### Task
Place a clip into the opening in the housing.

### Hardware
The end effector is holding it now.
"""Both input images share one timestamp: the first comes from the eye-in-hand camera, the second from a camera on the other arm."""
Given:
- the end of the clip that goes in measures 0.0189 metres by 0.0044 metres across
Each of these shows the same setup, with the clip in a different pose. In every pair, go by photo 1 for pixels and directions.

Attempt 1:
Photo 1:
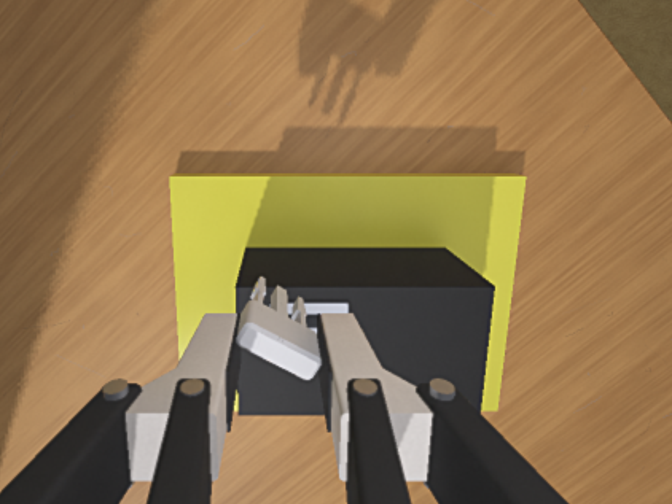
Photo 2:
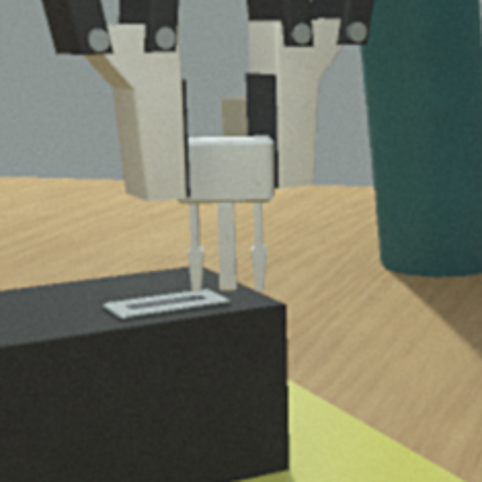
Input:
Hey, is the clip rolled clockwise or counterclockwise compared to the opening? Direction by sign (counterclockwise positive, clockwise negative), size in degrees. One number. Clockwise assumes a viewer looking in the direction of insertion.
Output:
-30
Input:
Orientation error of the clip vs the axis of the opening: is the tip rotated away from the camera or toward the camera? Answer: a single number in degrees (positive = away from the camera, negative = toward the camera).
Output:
0
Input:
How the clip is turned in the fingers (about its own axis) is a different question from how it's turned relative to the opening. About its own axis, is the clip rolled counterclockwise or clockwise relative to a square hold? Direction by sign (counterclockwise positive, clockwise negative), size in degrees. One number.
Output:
-30
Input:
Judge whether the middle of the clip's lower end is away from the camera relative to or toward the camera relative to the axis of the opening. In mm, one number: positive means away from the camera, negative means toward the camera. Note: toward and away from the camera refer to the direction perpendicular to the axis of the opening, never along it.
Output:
-14
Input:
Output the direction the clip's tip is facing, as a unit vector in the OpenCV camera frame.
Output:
[0.00, -0.19, 0.98]

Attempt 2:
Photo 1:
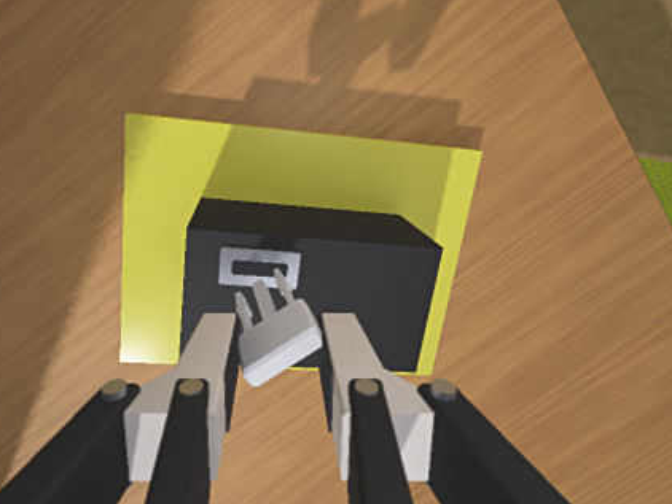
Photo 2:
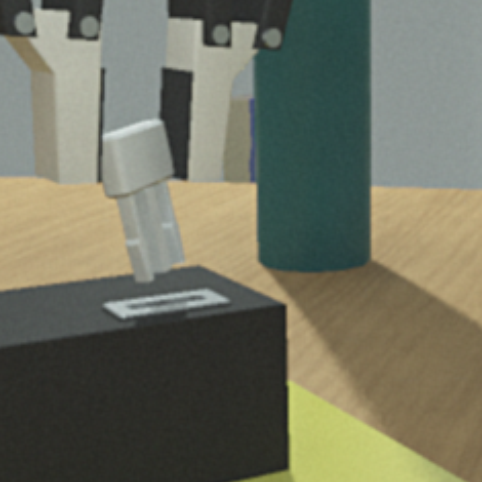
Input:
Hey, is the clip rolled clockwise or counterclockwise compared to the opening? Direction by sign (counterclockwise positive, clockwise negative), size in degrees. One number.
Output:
36
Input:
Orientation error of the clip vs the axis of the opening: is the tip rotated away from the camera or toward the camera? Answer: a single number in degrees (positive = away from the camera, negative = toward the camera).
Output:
-6
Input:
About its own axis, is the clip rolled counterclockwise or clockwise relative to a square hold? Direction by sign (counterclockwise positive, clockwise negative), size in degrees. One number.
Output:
29
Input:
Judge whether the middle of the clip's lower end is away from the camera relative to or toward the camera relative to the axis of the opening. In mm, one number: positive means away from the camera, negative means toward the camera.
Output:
3
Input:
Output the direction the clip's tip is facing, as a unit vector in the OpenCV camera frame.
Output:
[-0.23, -0.32, 0.92]

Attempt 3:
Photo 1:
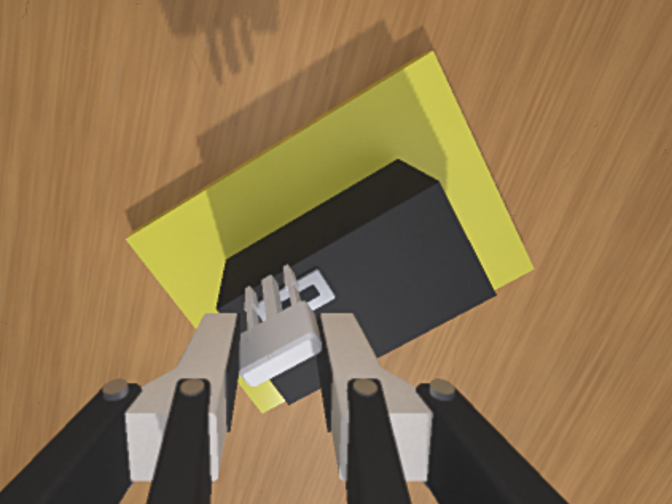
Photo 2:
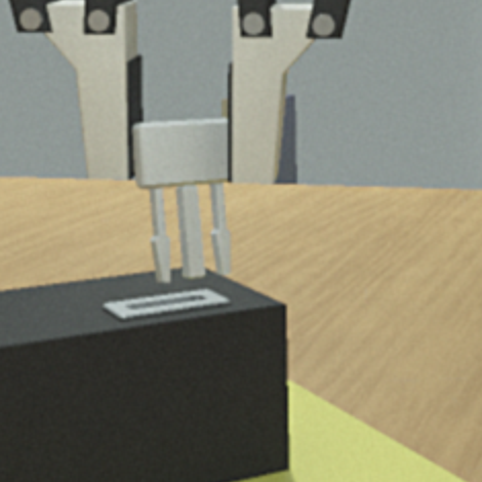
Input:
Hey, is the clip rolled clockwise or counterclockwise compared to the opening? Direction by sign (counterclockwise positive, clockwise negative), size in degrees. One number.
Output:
0
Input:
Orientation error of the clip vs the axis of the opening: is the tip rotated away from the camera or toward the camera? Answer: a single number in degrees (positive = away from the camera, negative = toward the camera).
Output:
-7
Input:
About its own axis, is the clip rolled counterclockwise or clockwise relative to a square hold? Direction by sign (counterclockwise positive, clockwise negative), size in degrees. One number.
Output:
31
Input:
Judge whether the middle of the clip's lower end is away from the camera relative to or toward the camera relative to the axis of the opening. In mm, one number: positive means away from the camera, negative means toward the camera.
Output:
-15
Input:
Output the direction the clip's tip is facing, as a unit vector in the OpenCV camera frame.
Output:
[-0.11, -0.39, 0.92]

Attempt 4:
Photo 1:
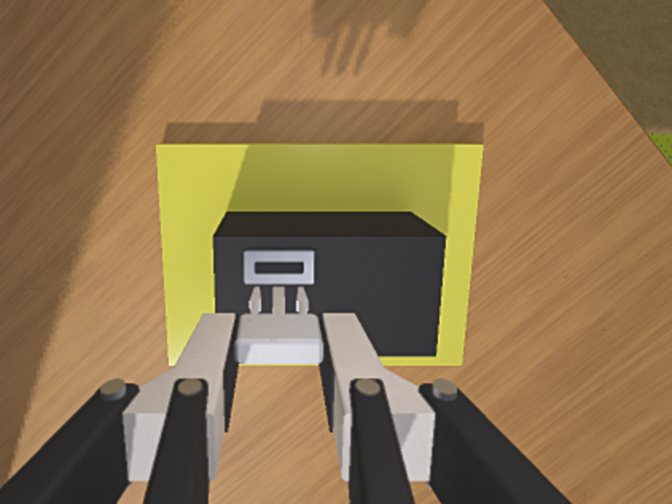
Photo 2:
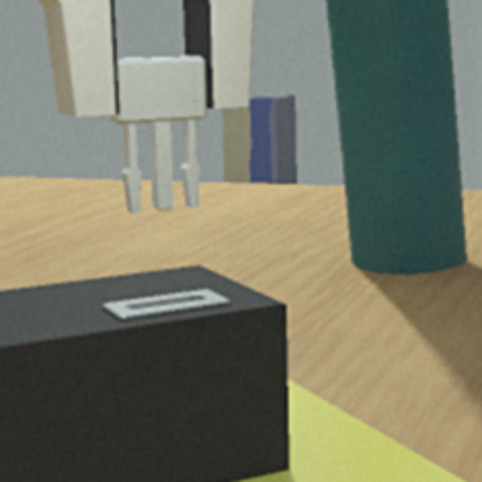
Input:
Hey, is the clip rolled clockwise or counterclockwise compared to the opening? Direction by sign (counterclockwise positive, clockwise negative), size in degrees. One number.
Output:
0
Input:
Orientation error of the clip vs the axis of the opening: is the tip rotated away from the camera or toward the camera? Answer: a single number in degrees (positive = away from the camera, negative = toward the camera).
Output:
0
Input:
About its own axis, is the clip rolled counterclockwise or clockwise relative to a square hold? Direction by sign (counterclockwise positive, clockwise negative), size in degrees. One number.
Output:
0
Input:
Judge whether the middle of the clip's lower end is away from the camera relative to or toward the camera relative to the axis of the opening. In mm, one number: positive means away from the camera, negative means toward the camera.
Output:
0
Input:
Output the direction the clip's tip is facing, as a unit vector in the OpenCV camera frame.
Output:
[0.00, -0.19, 0.98]
